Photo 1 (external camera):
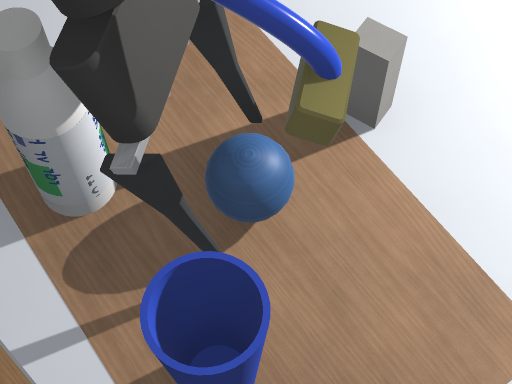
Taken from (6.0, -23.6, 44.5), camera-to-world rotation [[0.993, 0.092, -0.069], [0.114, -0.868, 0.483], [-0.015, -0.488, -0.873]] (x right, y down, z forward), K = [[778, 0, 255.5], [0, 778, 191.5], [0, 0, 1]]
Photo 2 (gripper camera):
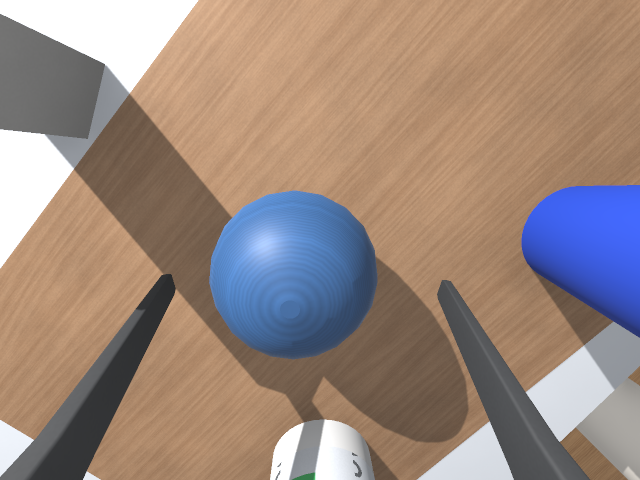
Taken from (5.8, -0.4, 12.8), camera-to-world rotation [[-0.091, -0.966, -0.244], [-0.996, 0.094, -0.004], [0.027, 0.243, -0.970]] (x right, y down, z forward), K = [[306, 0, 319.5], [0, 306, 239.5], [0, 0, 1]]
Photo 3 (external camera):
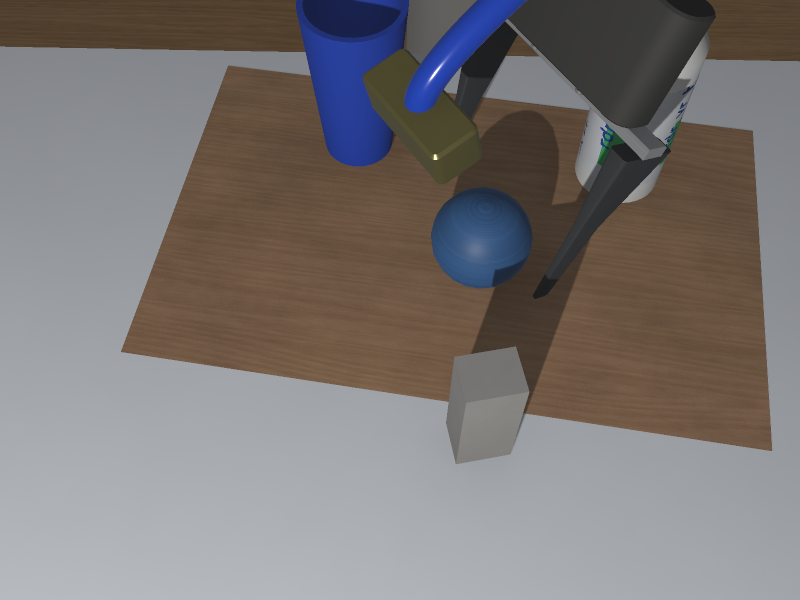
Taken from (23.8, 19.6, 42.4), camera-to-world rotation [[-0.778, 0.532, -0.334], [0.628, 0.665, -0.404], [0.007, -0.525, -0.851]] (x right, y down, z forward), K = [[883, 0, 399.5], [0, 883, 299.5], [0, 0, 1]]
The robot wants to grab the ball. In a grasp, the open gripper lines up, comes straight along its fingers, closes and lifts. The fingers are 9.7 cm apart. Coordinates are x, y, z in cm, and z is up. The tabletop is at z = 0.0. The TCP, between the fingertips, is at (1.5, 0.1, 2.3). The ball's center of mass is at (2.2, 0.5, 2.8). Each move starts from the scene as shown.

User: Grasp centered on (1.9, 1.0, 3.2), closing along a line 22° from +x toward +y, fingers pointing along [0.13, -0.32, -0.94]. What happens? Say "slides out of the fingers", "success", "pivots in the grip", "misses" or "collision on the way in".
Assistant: success

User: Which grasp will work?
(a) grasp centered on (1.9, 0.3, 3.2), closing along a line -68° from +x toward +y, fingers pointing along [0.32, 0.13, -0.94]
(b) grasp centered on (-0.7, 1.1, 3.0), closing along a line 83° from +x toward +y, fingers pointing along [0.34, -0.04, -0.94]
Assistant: (a)

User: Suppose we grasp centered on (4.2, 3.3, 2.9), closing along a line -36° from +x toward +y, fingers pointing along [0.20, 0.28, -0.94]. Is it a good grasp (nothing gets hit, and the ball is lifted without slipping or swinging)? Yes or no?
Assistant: No

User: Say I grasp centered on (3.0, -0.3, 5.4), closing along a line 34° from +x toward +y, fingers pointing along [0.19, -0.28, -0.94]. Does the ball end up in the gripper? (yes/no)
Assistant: no

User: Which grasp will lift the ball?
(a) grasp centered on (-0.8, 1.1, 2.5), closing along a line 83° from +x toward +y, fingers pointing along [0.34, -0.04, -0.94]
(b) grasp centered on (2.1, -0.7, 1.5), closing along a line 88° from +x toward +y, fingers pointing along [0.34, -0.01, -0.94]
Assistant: (b)

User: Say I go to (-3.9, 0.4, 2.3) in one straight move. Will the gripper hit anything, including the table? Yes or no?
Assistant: Yes

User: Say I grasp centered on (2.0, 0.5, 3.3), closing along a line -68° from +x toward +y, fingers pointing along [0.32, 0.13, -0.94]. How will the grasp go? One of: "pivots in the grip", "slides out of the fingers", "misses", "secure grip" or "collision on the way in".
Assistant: secure grip

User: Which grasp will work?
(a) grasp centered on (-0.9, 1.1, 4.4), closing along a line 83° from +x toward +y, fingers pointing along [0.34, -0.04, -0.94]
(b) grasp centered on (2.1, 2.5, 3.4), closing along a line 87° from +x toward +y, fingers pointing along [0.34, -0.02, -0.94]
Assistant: (b)

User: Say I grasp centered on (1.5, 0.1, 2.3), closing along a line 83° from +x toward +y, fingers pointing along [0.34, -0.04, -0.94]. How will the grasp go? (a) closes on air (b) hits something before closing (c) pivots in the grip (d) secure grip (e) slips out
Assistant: d
